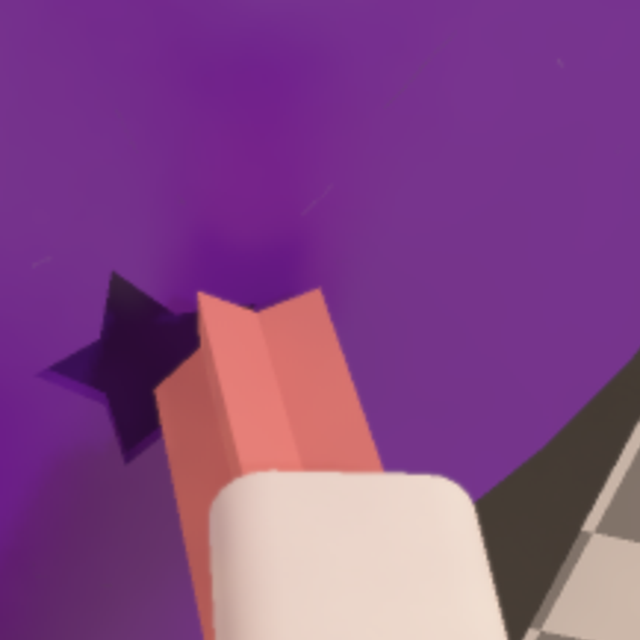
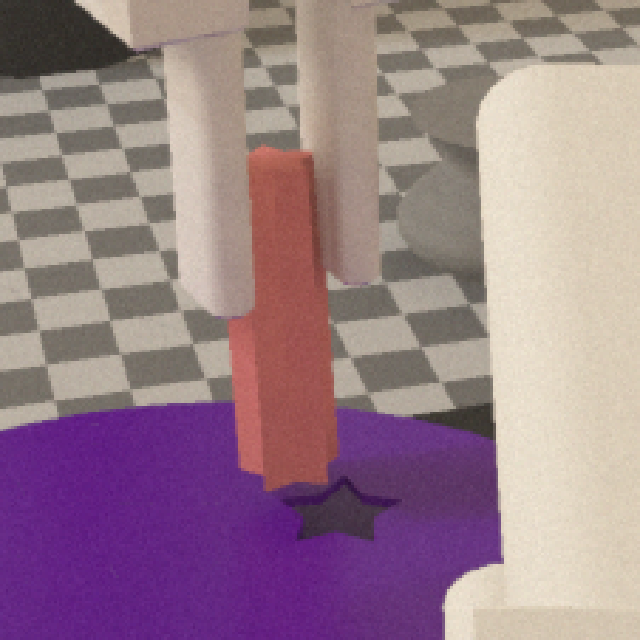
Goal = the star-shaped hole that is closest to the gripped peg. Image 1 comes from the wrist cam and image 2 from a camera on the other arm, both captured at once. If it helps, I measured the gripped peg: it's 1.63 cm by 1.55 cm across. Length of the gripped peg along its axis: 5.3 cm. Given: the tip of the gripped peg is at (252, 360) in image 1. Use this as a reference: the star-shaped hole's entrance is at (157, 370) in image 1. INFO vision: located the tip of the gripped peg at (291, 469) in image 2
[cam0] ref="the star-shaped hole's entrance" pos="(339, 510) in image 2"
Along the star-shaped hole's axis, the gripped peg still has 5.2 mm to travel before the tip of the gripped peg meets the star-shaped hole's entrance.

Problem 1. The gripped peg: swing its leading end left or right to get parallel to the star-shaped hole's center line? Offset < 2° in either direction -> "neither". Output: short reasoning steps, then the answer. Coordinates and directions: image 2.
Leading end at (291, 469)
50 mm back along its center line: (270, 179)
If it were straight, that would be at (278, 192)
The difference has a component of 8.4 px left
At about 6.55 px/mm, that's 8.4 / 6.55 = 1.3 mm
Its tail end leans asin(1.3 / 50) = 1° that way, so its leading end points right
=> neither
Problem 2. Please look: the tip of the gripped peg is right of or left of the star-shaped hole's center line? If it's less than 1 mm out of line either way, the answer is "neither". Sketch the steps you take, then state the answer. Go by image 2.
Leading end at (291, 469), star-shaped hole at (339, 510)
Gap along the axis ≈ 5.2 mm
Pushed straight in, it lands at (292, 495)
Its miss has a component of 46.0 px left
Scale that way ≈ 6.16 px/mm
Offset = 46.0 / 6.16 = 7.5 mm
=> left
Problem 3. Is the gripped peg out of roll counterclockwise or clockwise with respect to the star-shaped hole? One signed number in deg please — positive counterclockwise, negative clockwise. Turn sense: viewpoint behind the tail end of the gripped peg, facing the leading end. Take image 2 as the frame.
13
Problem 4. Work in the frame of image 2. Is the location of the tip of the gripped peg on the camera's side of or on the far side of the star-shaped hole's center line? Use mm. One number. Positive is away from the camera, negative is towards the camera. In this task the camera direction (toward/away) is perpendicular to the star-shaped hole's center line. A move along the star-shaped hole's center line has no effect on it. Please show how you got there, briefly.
Image 2: leading end at (291, 469), star-shaped hole at (339, 510)
Image 1: leading end at (252, 360), star-shaped hole at (157, 370)
Let g be the gap along the axis, d the offset away from image 2's camera, and s the offset to the right in image 2
s ≈ -7.5 mm
In image 2 it looks 7.1 mm out along the axis: 0.83 g + 0.56 d + 0.01 s = 7.1
In image 1 it looks 8.0 mm across the axis (right is positive): 0.89 d - 0.46 s = 8.0
Solving: g = 5.2 mm, d = 5.1 mm
=> 5.1
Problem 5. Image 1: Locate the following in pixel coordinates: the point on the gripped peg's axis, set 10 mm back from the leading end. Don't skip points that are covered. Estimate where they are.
(272, 431)
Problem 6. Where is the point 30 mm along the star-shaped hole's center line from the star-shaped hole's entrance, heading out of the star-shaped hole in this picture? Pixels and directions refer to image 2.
(333, 349)
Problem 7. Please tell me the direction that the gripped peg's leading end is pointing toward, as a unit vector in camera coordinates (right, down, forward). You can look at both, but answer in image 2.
[0.03, 0.94, 0.34]
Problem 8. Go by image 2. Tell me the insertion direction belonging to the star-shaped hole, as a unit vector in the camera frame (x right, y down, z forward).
[0.00, 0.90, 0.43]
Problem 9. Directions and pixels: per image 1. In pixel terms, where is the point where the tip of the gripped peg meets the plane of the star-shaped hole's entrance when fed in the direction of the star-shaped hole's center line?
(249, 327)
